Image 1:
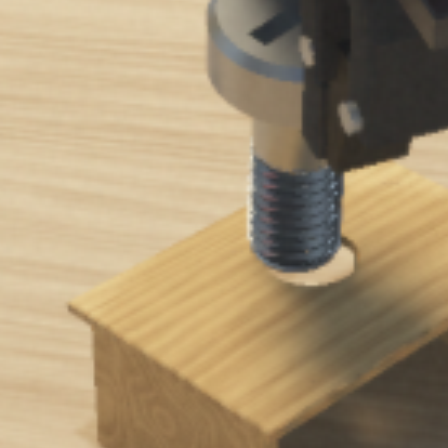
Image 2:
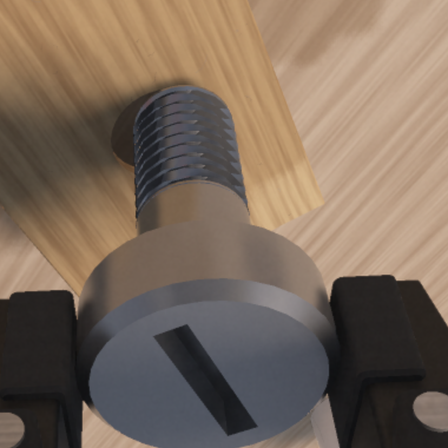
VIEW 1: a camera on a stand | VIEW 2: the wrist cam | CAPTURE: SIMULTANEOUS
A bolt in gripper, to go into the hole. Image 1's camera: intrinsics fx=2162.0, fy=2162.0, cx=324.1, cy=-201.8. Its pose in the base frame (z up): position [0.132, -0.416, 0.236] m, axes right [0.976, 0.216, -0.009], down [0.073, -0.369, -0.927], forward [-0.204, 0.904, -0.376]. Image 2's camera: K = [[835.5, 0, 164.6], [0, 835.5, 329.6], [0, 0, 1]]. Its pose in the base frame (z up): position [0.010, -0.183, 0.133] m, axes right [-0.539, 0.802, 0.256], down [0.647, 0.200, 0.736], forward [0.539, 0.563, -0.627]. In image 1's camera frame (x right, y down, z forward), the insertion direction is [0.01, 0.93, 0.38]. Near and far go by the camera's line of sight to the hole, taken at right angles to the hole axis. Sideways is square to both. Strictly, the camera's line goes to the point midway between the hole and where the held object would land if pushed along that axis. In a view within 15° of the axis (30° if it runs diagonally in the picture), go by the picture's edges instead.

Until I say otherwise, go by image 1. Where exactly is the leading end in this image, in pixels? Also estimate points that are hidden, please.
[294, 241]
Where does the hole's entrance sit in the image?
[311, 256]
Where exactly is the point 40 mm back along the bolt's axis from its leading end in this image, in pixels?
[301, 62]
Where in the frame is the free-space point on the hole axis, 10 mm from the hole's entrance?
[311, 206]
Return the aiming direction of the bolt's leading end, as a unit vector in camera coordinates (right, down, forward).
[-0.04, 0.82, 0.56]
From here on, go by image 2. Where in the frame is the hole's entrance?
[161, 134]
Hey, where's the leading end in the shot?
[183, 127]
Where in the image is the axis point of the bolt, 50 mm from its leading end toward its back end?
[208, 378]
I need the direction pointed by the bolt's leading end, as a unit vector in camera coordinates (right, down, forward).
[-0.04, -0.74, 0.67]
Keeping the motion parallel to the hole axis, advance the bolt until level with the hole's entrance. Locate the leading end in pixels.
[180, 121]
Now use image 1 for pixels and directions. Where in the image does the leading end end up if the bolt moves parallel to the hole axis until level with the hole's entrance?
[294, 250]
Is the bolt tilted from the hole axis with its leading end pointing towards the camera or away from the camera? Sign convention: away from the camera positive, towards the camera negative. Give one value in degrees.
12
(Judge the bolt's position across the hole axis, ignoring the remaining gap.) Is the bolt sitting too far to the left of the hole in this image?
Yes
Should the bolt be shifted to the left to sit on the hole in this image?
No
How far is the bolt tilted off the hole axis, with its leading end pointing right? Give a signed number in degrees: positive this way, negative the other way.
-2
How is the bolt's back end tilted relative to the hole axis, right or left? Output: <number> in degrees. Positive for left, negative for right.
-2
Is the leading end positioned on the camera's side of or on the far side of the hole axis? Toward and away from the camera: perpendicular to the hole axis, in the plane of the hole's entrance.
far side
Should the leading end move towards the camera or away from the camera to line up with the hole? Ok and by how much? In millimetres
towards, 2.1 mm
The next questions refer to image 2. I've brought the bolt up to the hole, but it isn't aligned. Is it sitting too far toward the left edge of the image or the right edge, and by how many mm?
The right edge, 3.5 mm
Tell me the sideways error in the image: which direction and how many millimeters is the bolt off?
Right, 3.5 mm
